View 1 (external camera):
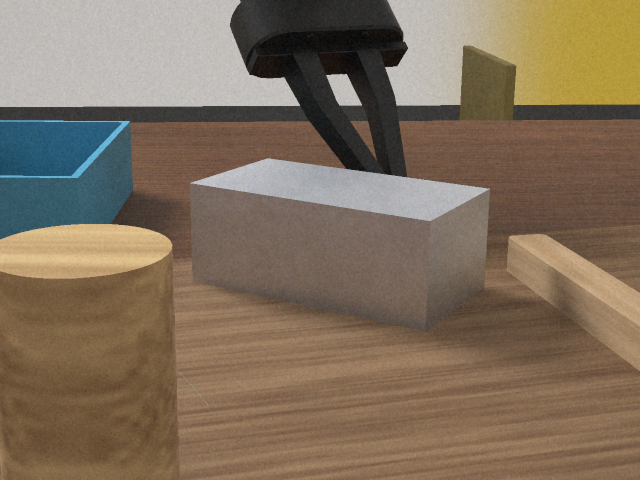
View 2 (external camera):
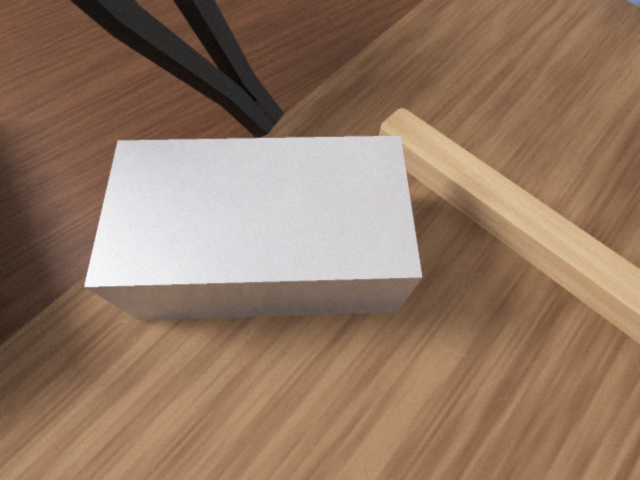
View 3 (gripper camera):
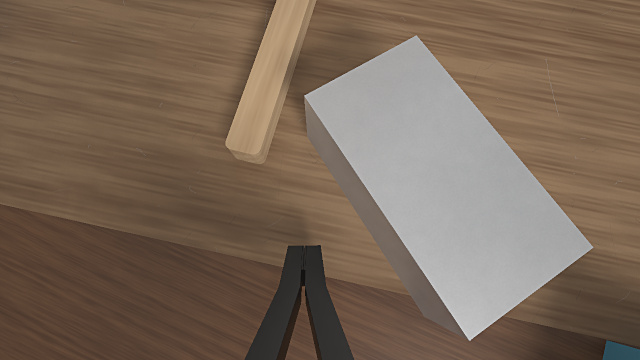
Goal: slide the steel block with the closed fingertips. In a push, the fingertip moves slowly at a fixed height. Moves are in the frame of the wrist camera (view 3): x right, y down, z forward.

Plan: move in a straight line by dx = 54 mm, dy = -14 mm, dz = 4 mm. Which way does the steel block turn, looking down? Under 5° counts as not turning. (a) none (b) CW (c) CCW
c

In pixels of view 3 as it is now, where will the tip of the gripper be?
(408, 224)

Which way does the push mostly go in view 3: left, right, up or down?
right

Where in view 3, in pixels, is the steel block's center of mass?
(420, 180)

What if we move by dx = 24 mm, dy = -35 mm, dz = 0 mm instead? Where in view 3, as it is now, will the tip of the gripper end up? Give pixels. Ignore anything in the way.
(352, 185)
